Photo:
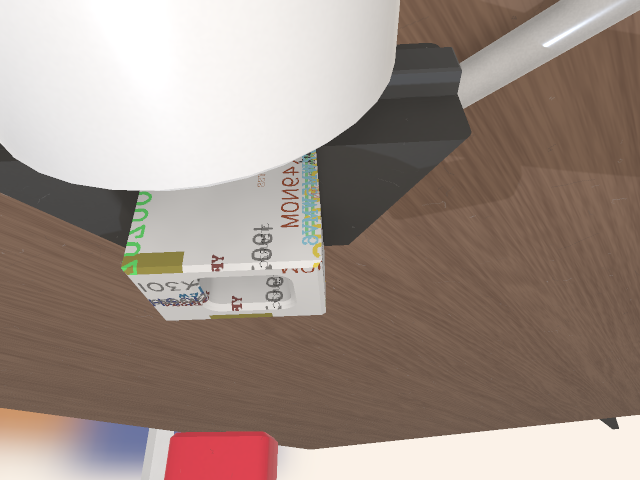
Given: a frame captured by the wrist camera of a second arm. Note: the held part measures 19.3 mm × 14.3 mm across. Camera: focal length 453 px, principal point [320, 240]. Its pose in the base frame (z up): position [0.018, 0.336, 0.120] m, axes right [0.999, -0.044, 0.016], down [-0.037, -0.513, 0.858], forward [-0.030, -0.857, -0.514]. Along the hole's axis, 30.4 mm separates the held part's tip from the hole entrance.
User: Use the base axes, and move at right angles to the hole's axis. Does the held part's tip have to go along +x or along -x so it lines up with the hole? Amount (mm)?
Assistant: 2 mm +x
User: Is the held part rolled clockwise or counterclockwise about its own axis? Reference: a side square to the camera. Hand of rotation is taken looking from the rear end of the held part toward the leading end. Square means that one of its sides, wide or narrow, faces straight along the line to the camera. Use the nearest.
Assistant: counterclockwise
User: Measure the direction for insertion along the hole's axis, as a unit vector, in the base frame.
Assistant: [-0.01, -0.03, -1.00]
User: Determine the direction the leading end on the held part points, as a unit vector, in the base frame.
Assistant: [0.02, 0.02, -1.00]
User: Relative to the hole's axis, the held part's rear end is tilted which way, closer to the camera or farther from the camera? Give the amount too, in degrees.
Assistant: 3 degrees farther
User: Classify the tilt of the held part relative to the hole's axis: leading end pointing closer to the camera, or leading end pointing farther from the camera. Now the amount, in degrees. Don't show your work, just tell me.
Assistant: 3 degrees closer
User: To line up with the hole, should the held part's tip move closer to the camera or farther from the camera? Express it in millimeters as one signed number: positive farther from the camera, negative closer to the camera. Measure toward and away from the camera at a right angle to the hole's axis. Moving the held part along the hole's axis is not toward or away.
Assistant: -2
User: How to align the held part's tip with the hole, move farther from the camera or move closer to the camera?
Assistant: closer
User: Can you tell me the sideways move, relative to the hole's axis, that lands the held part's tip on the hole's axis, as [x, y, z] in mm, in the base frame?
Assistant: [2.0, 1.7, -0.1]
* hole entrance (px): [245, 294]
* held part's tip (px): [227, 435]
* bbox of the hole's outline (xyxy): [193, 277, 292, 309]
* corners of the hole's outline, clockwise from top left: [193, 281], [285, 277], [292, 306], [210, 309]
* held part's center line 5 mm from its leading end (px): [224, 463]
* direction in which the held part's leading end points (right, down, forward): [0.00, -0.87, 0.49]
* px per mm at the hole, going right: 4.3
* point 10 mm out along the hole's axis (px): [242, 335]
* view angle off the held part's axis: 84 degrees
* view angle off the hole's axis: 65 degrees
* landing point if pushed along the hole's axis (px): [238, 297]
